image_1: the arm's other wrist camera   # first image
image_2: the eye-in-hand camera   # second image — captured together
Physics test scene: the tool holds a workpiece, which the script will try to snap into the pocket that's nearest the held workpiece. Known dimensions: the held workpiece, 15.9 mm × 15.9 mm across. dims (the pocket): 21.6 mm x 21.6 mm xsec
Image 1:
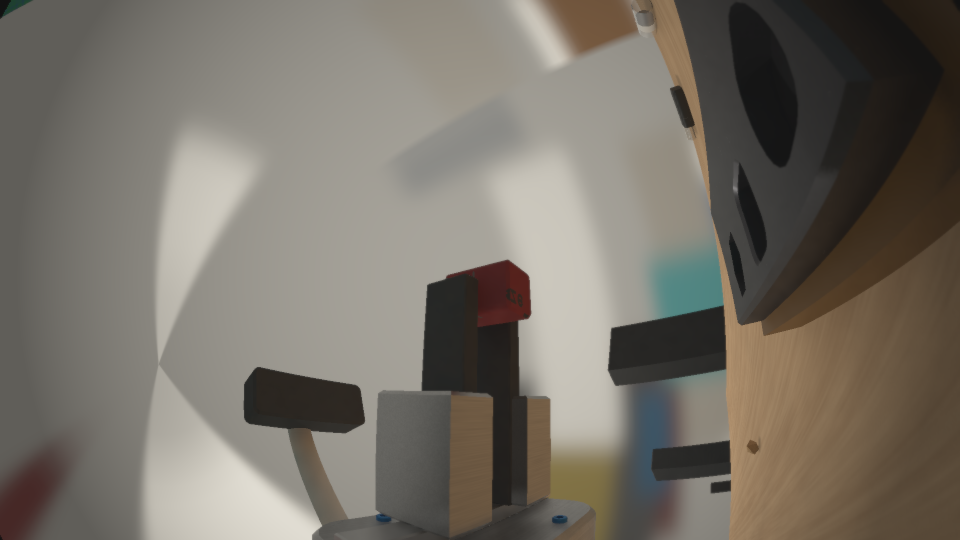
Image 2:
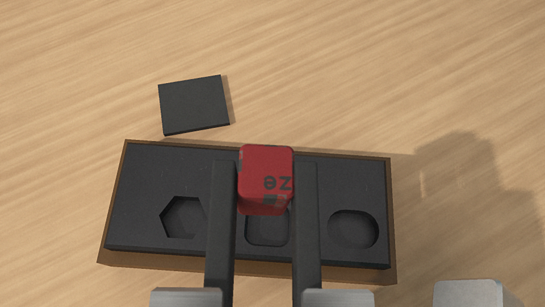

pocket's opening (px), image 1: [748, 213]
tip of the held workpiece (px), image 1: [520, 289]
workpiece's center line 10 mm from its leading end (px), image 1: [492, 295]
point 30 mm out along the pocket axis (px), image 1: [641, 242]
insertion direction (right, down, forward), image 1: [0.80, -0.22, -0.55]
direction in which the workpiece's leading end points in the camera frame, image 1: [0.84, -0.20, -0.50]
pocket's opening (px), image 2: [268, 223]
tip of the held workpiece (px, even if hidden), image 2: [261, 192]
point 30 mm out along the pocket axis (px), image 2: [269, 209]
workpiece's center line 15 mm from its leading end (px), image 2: [264, 179]
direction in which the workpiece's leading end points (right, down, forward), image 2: [-0.09, 0.37, 0.93]
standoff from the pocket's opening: 68 mm
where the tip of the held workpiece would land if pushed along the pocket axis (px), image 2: [261, 230]
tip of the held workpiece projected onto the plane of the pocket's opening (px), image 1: [752, 232]

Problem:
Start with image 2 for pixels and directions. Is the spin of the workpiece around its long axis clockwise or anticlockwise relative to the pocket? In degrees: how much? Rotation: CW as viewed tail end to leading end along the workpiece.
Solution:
3° anticlockwise

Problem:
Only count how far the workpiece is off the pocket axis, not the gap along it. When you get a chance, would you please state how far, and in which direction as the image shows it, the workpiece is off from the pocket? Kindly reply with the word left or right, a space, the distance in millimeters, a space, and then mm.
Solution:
left 3 mm

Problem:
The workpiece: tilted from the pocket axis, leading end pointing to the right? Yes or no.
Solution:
no

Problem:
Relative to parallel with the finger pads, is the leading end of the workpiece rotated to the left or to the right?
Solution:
left

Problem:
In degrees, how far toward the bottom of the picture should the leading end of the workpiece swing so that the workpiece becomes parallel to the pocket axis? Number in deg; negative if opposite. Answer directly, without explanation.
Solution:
0

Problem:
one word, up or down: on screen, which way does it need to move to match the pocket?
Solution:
up
